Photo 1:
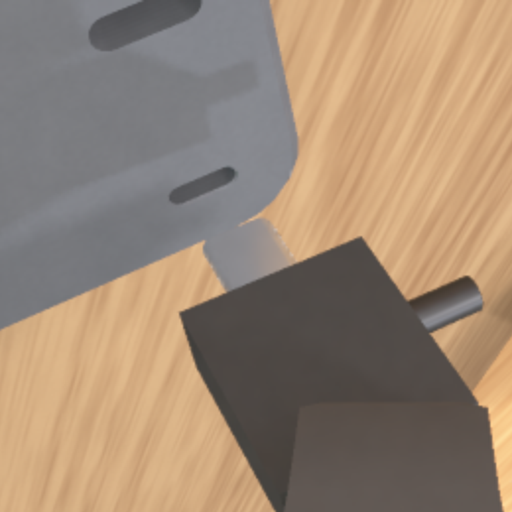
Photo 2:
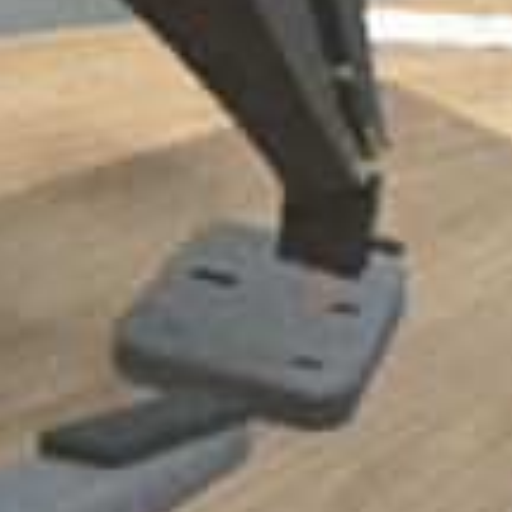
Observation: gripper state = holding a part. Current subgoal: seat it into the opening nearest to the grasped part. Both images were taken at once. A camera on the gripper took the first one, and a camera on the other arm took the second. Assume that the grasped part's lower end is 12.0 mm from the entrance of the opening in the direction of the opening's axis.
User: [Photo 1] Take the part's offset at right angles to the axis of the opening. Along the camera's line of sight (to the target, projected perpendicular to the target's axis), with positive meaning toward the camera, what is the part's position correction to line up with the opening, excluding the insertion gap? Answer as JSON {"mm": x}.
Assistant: {"mm": -5}
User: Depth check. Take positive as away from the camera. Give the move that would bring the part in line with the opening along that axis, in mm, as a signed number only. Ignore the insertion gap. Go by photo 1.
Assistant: +5
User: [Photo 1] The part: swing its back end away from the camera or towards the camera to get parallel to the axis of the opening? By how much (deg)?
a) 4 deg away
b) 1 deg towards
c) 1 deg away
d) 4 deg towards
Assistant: a
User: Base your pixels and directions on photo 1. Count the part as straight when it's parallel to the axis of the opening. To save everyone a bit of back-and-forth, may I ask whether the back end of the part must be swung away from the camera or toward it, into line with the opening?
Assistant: Away
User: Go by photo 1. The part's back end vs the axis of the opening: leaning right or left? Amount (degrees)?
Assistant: right, 2 deg
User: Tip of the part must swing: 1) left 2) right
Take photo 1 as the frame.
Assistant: 2
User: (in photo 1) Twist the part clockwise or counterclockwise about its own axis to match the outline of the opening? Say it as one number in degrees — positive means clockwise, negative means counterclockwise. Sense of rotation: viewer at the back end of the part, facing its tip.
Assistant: -4
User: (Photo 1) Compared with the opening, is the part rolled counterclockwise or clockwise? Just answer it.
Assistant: clockwise
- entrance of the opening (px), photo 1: [203, 187]
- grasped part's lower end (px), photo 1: [236, 236]
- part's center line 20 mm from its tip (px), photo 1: [325, 379]
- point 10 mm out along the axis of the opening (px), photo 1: [239, 254]
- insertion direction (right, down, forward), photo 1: [-0.44, -0.80, 0.41]
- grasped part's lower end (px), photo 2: [317, 302]
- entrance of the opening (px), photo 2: [305, 361]
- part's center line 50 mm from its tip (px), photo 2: [346, 81]
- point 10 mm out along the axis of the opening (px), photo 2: [308, 323]
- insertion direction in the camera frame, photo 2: [-0.04, 0.87, 0.50]
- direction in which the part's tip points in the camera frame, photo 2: [-0.10, 0.89, 0.44]
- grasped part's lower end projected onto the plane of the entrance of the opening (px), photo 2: [313, 348]
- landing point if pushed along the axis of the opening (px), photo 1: [190, 152]
